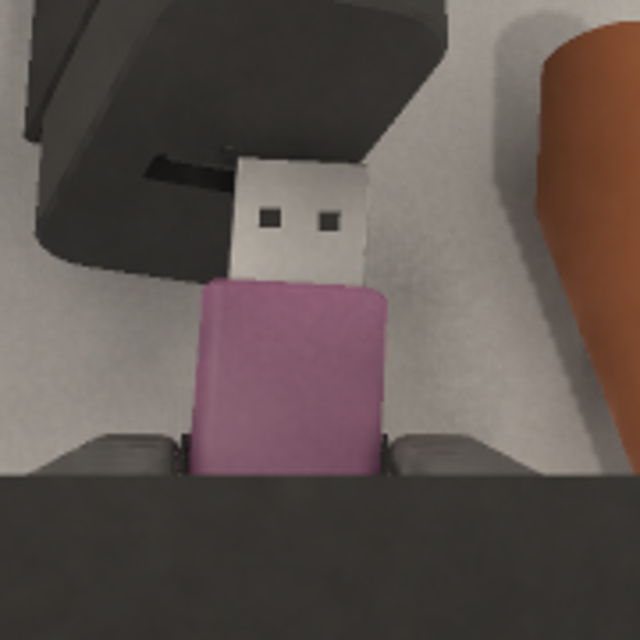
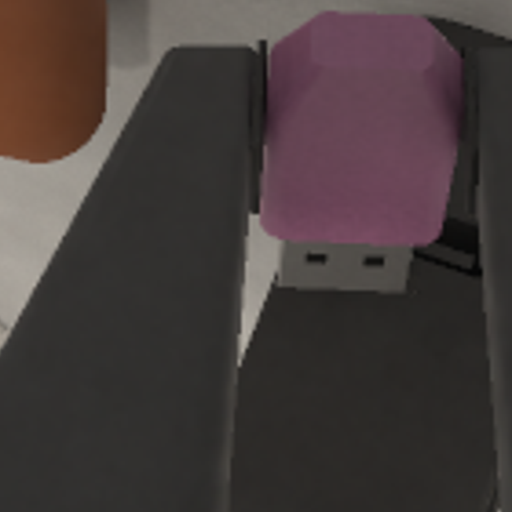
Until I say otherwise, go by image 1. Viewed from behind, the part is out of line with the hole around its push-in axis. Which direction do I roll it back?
Clockwise
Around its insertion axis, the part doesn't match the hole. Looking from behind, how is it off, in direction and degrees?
Counter-clockwise by 19.2°
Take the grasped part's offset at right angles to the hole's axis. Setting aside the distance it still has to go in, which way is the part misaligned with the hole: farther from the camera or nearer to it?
Nearer
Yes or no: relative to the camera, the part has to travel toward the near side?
No
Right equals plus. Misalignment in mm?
8 mm
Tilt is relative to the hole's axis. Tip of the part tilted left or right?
Right
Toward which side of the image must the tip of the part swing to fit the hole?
Left
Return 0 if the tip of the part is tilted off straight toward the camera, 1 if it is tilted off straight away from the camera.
0
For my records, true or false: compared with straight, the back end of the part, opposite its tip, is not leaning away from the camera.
False
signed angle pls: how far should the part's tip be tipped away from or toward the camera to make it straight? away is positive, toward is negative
+10.1°
